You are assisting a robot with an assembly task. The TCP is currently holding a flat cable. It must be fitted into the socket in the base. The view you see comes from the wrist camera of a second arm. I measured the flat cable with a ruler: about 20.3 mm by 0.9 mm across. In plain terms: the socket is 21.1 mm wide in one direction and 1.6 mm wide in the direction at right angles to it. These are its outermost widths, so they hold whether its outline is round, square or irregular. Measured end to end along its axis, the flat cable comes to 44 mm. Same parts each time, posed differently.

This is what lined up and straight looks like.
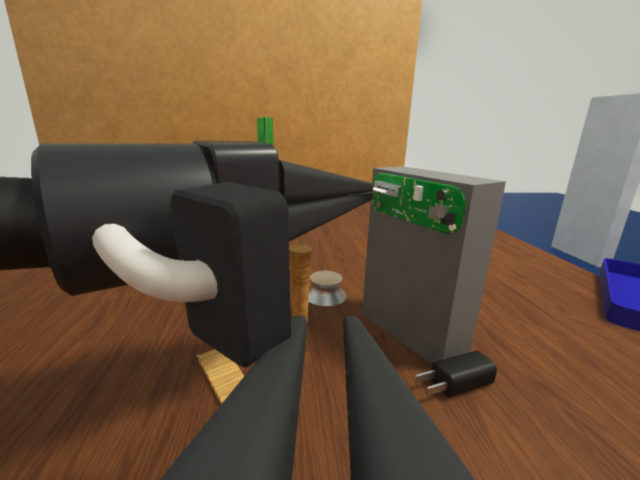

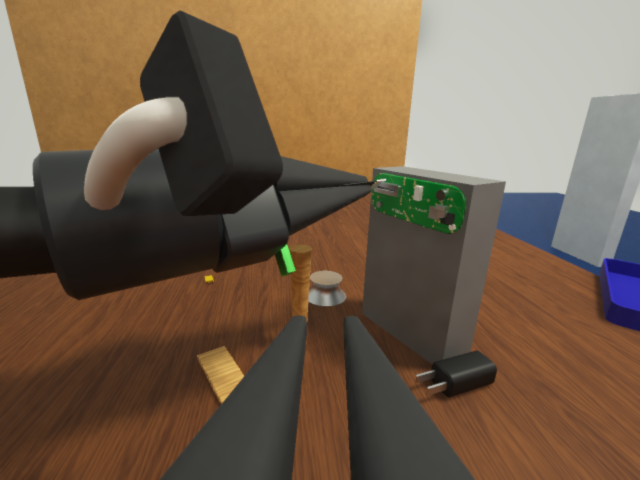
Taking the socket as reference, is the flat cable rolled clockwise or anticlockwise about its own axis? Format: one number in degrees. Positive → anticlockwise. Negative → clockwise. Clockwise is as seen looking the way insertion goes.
35
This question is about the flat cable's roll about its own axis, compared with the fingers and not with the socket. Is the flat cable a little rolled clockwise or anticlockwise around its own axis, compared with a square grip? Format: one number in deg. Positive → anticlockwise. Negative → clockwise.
0
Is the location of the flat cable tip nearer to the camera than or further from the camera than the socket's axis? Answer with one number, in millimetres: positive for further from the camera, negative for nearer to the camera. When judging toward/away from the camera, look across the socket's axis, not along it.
4
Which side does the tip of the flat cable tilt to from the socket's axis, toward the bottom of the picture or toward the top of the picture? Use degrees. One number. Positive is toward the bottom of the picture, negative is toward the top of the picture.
-2
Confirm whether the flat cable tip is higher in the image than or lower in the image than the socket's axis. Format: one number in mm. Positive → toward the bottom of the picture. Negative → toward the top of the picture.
-4
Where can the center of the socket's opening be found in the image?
(385, 188)
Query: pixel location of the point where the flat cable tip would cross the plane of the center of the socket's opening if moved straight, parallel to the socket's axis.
(381, 184)

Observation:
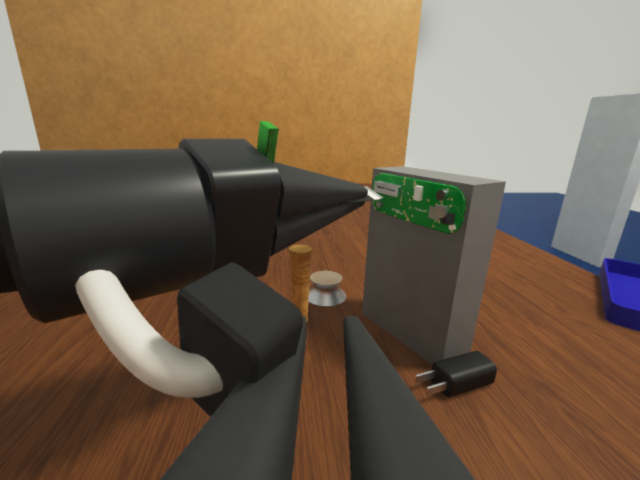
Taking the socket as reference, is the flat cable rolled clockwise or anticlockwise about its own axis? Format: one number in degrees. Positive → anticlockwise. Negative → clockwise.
-18
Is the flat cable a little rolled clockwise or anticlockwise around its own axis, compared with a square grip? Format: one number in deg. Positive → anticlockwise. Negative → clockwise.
0
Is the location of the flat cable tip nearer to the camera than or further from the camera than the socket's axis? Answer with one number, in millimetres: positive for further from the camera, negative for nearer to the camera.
-3
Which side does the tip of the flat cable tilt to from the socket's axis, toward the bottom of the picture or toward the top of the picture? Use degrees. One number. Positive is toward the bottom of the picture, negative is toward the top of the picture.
-1
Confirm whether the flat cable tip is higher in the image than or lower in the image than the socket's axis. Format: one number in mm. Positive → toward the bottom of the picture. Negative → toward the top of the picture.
2
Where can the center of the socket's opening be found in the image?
(385, 188)
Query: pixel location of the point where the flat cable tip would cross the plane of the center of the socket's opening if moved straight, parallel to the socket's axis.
(387, 191)

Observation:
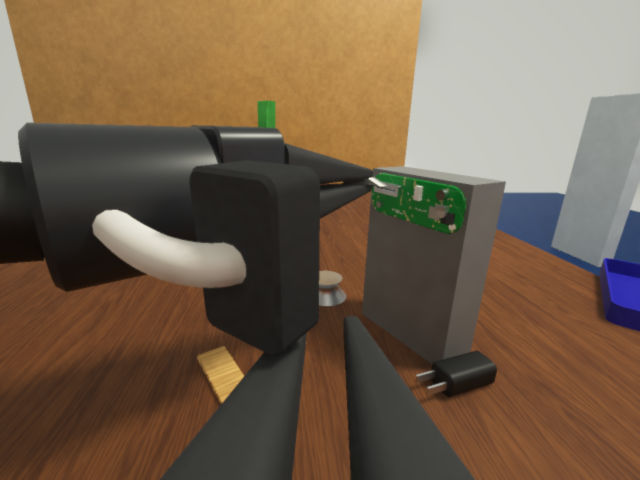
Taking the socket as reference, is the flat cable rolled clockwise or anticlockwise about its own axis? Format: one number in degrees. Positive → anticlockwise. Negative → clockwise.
-13
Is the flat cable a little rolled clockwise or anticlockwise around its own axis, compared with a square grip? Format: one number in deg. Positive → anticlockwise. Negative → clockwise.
-13
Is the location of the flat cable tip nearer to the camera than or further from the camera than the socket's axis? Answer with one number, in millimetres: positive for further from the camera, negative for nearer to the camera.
-2
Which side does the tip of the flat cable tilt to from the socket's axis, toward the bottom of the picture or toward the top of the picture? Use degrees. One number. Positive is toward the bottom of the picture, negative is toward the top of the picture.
8
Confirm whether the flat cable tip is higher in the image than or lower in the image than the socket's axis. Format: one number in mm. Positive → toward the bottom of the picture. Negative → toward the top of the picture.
-6
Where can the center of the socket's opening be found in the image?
(385, 188)
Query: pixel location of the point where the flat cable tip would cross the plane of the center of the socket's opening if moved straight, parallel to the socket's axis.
(386, 181)

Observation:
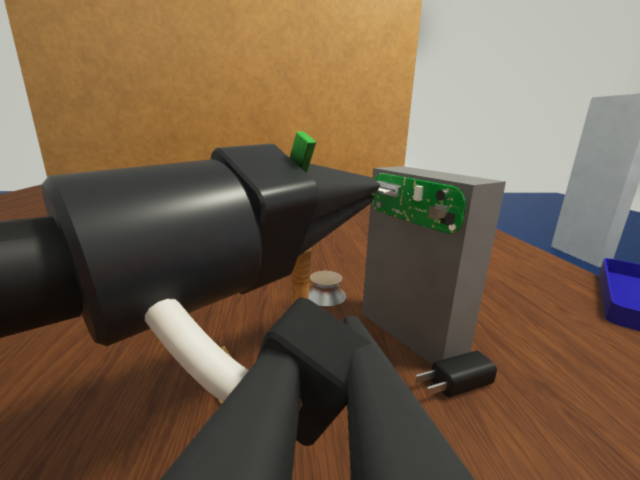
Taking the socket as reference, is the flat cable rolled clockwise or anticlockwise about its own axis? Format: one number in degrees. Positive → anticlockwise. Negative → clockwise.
0
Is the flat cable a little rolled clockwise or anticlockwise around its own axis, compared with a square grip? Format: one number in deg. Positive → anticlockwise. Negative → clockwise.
27
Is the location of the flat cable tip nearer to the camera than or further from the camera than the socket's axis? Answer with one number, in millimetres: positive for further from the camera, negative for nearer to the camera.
0
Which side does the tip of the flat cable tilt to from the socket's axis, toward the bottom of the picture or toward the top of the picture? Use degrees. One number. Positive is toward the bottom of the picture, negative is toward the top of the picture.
0
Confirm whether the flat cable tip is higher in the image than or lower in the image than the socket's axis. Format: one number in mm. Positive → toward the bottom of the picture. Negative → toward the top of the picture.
0
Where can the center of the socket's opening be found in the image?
(385, 188)
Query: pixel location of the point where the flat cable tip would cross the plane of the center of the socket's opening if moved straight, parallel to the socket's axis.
(385, 188)
